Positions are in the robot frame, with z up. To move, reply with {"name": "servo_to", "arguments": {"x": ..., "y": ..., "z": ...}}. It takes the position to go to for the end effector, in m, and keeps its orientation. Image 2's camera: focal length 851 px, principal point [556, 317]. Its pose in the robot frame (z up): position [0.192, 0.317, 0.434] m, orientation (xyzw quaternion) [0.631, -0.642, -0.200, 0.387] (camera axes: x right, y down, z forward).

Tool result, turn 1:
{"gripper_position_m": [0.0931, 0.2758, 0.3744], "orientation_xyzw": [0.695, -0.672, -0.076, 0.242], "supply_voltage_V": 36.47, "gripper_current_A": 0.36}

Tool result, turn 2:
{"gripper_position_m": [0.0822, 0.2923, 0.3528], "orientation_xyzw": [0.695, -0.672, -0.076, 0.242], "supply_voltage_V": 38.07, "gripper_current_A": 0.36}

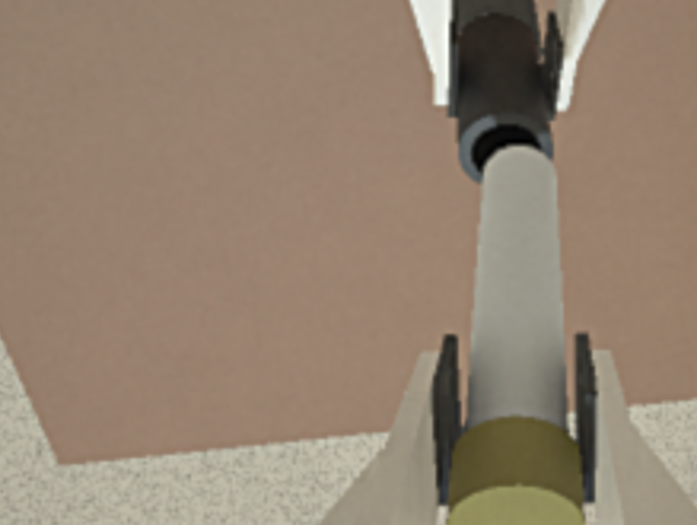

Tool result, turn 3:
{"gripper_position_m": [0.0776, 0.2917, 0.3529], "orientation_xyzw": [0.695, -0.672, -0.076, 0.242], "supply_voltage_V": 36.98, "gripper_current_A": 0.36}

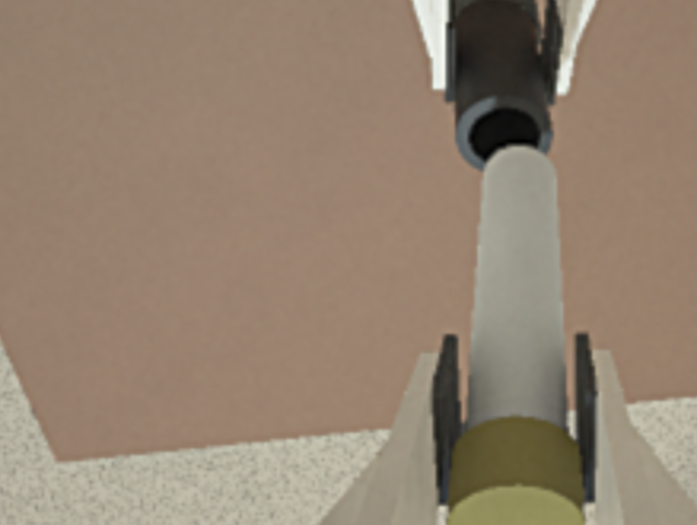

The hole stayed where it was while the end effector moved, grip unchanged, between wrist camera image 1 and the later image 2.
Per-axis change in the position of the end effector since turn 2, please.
[-0.0046, -0.0006, 0.0001]

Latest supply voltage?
36.98 V

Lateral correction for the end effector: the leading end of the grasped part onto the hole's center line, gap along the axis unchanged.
{"name": "servo_to", "arguments": {"x": 0.0772, "y": 0.2941, "z": 0.3525}}
